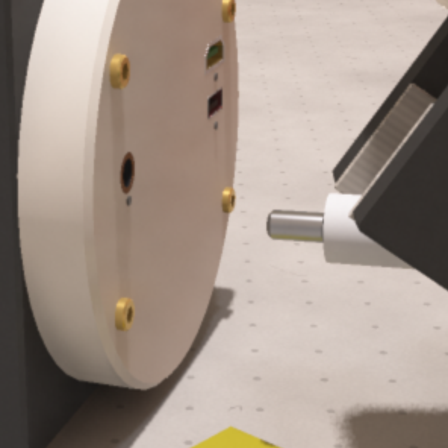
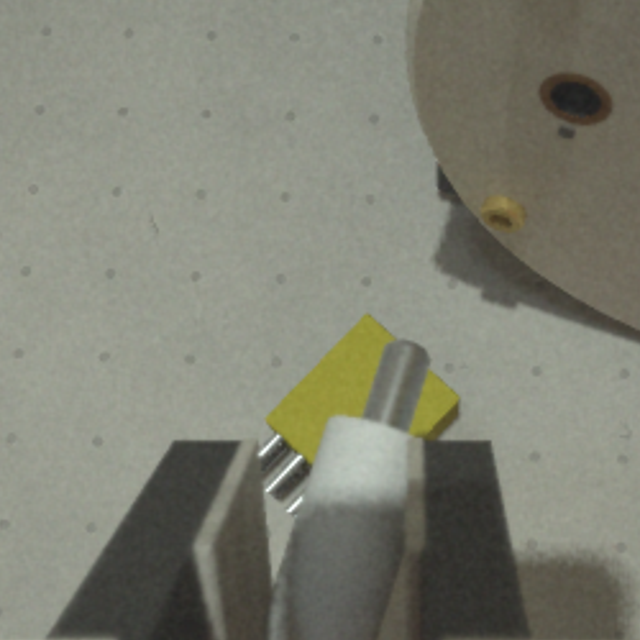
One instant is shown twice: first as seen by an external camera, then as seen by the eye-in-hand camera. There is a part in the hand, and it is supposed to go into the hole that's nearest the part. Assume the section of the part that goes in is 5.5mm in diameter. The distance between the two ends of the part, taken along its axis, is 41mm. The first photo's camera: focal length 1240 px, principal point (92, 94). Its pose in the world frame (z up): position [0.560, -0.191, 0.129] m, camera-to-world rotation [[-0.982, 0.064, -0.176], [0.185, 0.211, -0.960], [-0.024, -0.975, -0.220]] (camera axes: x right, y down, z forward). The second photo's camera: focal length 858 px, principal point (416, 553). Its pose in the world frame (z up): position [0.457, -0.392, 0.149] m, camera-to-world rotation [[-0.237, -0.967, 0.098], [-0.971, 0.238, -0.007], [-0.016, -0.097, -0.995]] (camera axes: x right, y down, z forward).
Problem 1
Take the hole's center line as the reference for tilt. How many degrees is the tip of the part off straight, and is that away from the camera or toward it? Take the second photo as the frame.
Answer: 2°, away from the camera
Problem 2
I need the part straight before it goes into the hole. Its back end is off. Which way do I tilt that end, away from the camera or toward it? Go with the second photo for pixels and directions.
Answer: Away from the camera.
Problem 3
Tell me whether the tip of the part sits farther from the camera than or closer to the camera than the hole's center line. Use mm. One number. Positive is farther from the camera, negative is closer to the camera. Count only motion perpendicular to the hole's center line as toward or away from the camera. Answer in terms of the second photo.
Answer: +5
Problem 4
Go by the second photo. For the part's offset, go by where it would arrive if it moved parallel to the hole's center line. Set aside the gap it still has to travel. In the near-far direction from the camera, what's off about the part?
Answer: It's too far from the camera.
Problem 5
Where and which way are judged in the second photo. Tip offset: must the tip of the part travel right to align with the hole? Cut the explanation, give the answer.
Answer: yes
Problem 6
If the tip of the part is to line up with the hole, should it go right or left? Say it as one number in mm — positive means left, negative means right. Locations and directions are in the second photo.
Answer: -9
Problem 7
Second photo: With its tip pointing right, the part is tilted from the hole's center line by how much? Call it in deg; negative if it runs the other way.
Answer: -1
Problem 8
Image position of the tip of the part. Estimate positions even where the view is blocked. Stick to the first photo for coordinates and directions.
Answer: (268, 224)
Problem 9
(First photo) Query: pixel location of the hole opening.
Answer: (127, 172)
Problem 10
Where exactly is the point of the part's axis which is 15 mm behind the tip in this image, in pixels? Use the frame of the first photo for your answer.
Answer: (351, 229)
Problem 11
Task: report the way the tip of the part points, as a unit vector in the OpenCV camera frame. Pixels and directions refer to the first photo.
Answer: [-0.94, -0.03, 0.34]
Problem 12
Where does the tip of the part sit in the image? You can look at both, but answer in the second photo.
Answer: (409, 347)
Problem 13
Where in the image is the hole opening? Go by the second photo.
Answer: (575, 99)
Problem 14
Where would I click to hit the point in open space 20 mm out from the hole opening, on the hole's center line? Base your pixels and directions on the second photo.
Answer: (520, 266)
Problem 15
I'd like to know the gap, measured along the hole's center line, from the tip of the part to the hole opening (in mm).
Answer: 31 mm
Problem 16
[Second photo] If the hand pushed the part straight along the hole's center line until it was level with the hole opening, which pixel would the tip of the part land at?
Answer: (493, 101)
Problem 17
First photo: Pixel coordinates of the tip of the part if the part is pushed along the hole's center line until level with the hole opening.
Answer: (112, 208)
